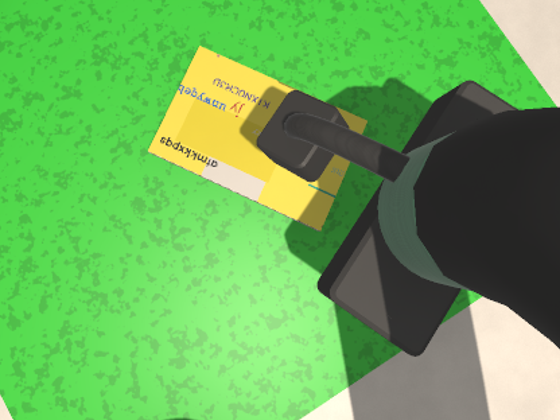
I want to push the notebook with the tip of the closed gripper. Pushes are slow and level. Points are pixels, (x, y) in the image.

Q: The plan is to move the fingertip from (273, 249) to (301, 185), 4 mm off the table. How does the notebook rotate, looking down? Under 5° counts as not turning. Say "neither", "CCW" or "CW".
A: CCW
